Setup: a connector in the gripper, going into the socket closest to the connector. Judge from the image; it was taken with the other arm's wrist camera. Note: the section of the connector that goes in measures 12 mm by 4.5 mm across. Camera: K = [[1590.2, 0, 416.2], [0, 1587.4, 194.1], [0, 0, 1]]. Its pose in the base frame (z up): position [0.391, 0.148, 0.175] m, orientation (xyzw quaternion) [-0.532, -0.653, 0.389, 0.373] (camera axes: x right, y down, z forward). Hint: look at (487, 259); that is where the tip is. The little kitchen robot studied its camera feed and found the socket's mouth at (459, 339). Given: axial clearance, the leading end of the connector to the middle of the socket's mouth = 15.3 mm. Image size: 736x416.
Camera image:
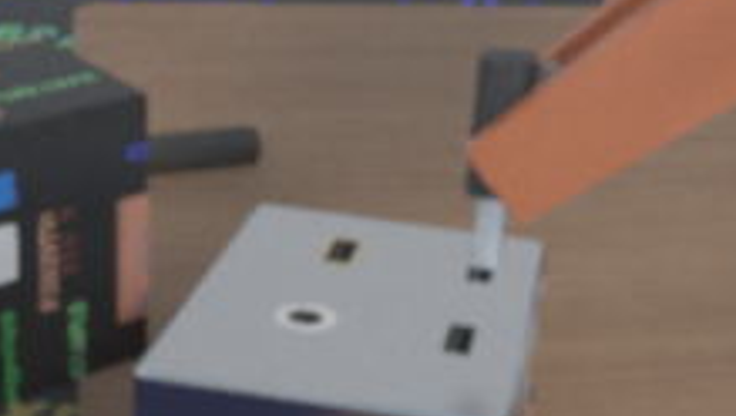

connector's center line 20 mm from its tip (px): (500, 143)
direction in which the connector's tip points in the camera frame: [-0.10, 0.97, 0.23]
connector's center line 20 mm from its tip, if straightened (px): (499, 146)
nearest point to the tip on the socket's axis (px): (468, 256)
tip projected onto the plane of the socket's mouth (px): (478, 342)
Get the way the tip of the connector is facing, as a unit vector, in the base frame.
[0.20, 0.01, -0.98]
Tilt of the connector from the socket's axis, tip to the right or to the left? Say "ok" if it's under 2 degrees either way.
ok
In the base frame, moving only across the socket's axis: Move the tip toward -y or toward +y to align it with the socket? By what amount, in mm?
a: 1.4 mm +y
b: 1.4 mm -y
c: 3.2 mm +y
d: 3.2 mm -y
d
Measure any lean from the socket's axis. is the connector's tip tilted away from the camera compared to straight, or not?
no
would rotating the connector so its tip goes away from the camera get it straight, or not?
yes
